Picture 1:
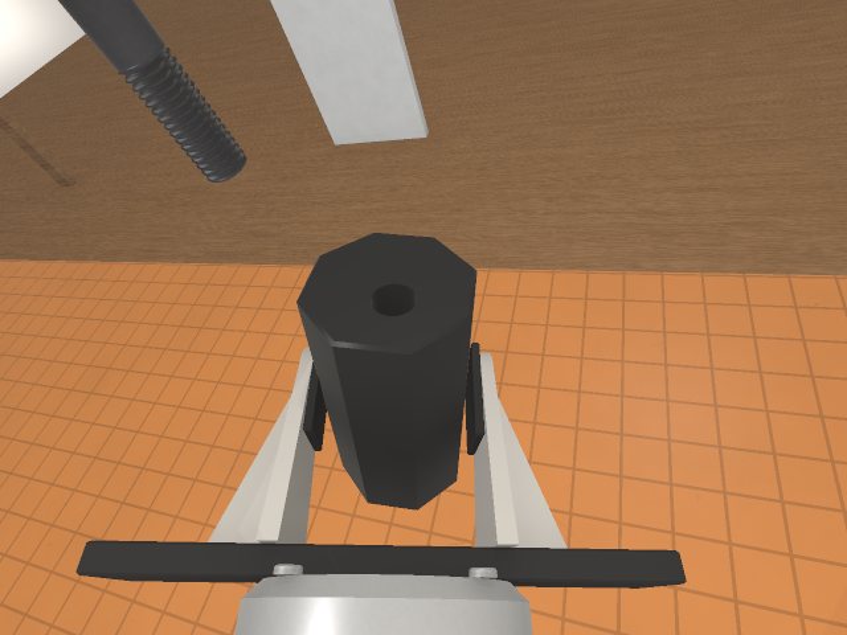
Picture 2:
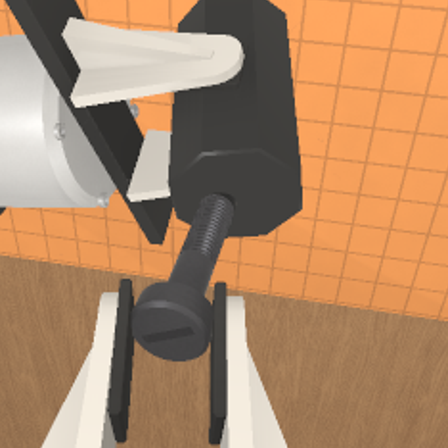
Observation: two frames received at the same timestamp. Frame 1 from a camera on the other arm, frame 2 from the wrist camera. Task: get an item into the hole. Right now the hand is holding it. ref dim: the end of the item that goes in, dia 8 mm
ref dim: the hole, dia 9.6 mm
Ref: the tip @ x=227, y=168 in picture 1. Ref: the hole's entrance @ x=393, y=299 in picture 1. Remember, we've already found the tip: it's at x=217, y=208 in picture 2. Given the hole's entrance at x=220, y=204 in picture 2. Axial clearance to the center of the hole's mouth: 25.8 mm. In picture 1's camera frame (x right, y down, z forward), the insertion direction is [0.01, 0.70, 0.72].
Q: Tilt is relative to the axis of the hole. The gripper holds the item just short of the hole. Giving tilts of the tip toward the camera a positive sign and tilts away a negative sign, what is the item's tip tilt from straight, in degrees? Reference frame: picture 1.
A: -4°
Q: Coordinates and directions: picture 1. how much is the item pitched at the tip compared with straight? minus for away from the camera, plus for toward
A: -4°
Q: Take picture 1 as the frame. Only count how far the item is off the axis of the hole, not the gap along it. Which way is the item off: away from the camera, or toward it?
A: away
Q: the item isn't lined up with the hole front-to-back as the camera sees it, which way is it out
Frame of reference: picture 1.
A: back, away from the camera
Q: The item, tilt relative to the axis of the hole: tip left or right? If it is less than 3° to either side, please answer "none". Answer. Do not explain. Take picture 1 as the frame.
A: right
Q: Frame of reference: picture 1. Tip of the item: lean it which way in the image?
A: Left
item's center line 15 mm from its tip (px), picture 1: x=165, y=88
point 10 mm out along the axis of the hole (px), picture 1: x=391, y=261
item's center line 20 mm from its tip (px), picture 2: x=195, y=265
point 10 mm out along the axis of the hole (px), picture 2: x=220, y=232
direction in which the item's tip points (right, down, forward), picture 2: [0.24, -0.61, 0.75]
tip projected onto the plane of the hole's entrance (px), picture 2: x=217, y=128
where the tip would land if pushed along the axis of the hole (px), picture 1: x=264, y=279
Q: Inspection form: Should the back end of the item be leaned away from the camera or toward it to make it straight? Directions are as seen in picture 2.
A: The back end should be leaned 14° away from the camera.
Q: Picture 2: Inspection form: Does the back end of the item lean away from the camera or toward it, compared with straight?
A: The back end leans 14° toward the camera.
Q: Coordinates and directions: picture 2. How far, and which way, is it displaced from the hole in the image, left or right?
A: 0.7 mm left
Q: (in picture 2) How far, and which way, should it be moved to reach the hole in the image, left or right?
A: 0.7 mm right
